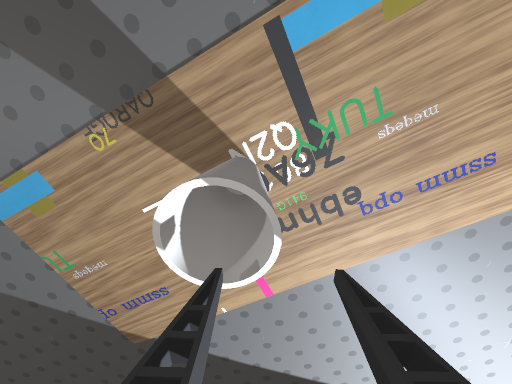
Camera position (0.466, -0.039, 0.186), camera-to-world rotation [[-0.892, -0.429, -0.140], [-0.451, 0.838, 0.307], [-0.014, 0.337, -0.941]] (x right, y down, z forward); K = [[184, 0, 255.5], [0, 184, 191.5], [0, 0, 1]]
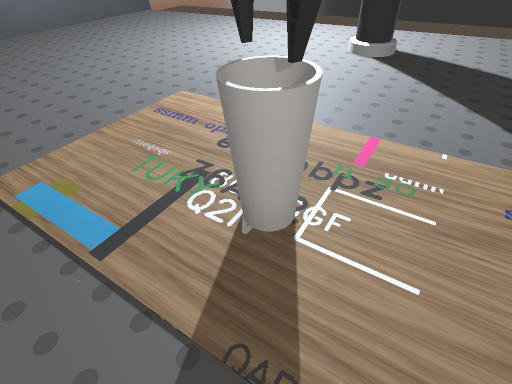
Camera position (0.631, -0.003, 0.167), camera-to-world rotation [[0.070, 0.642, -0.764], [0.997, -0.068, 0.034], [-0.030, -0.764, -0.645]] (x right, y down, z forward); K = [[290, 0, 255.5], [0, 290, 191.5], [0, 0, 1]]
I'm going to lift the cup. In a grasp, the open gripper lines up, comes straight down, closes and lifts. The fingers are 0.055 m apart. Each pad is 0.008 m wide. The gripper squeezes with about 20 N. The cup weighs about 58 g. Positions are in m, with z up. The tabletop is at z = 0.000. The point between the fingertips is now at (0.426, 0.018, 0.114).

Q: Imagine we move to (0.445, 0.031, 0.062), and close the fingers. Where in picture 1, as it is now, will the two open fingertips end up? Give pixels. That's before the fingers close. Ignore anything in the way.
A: (204, 225) and (276, 225)

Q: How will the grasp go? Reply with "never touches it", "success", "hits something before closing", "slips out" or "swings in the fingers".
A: hits something before closing

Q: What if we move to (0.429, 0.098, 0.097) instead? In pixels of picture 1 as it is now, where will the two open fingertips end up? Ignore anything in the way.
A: (178, 331) and (255, 333)

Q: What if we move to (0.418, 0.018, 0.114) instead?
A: (236, 279) and (347, 281)
